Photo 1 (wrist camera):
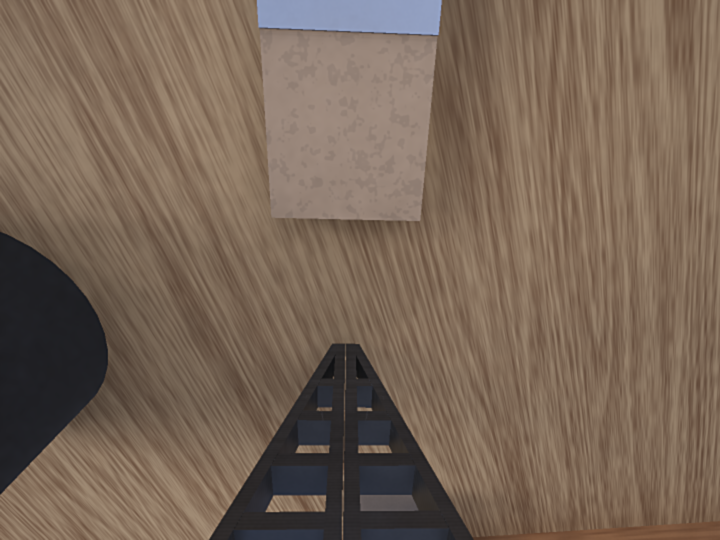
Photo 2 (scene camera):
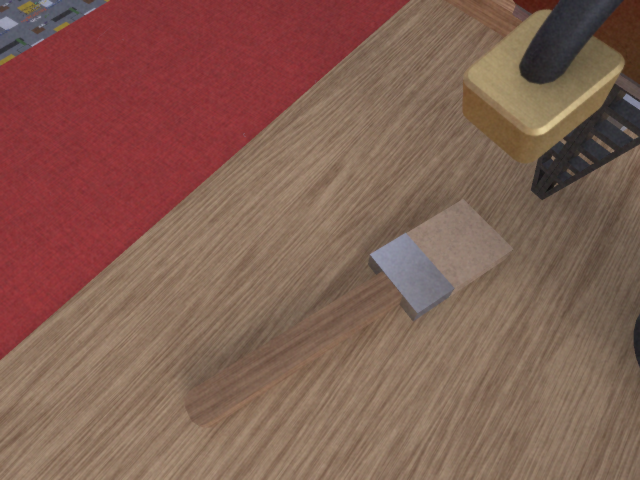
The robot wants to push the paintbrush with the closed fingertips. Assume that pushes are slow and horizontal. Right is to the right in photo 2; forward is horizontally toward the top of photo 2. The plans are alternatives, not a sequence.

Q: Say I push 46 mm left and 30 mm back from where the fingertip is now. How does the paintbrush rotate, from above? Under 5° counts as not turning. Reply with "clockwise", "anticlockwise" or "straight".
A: straight

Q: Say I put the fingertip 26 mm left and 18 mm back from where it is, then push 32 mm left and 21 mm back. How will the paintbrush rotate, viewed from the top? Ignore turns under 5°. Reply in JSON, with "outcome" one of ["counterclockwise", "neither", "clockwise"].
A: {"outcome": "neither"}

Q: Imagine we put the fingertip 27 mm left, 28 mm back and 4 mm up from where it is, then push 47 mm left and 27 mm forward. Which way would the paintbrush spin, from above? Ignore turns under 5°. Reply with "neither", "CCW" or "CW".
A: CCW
